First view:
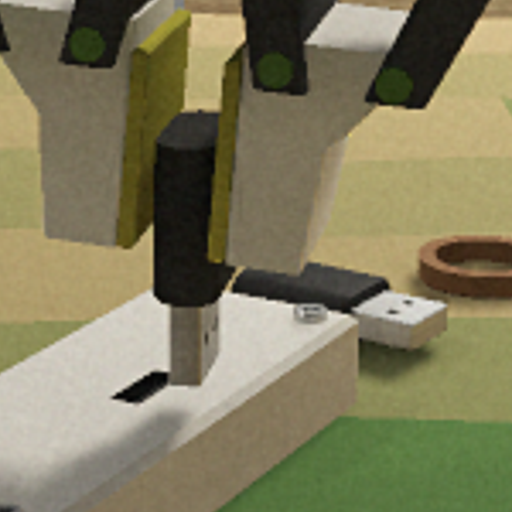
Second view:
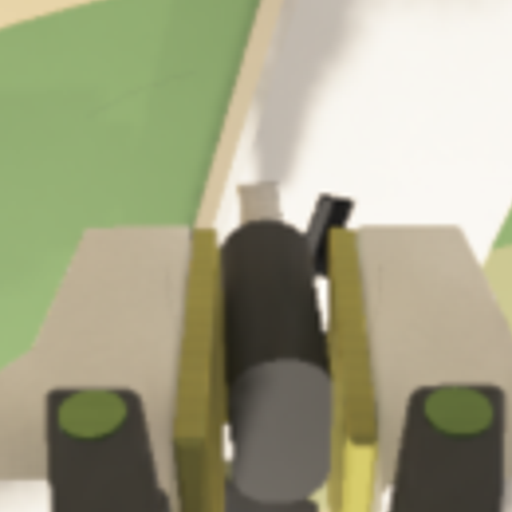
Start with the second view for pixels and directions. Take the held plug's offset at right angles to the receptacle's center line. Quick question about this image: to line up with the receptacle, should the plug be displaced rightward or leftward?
It should be displaced rightward.
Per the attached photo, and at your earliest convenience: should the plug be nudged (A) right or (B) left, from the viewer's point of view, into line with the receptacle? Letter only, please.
A
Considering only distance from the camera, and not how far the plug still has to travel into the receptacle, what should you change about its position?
Move it farther from the camera
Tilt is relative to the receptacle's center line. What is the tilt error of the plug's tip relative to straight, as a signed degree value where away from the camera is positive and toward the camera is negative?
+2.7°
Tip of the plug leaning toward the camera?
No
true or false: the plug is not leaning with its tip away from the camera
false
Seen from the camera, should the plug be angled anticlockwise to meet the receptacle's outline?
No
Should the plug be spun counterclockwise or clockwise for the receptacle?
Clockwise
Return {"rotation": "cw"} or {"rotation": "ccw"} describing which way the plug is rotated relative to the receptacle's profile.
{"rotation": "ccw"}
